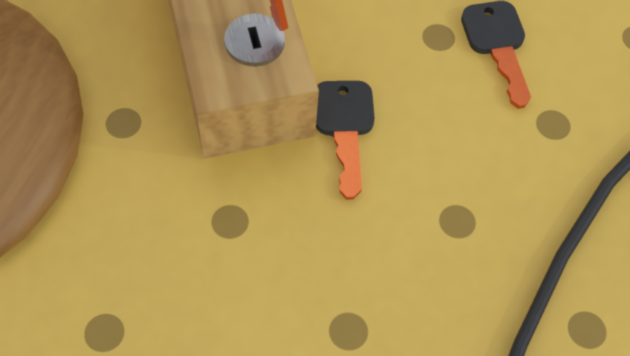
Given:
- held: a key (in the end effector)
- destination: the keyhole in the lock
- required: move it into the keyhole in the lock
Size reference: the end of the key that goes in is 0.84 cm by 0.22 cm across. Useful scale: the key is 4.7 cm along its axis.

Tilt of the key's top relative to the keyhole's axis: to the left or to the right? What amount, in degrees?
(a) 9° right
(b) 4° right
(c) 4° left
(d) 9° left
d
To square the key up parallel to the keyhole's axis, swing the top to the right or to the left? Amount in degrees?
9° right
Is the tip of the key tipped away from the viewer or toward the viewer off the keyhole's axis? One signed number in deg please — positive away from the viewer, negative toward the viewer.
0
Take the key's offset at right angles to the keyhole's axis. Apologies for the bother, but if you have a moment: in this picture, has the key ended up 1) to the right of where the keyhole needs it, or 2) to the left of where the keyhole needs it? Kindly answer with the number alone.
1
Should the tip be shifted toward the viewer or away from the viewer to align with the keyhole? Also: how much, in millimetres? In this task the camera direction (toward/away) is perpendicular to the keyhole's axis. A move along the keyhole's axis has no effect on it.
0.4 mm toward
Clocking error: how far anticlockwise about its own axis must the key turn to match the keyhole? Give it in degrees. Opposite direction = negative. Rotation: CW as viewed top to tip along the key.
-15
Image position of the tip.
(280, 26)
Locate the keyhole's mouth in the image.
(254, 37)
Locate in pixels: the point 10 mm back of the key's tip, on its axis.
(276, 7)
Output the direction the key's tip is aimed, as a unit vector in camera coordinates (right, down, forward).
[0.11, 0.47, 0.88]
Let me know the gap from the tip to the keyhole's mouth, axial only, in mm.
5.5
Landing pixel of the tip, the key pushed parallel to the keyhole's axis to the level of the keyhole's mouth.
(280, 36)
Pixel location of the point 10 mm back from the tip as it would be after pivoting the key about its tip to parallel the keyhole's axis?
(281, 7)
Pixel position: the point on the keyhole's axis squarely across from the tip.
(254, 27)
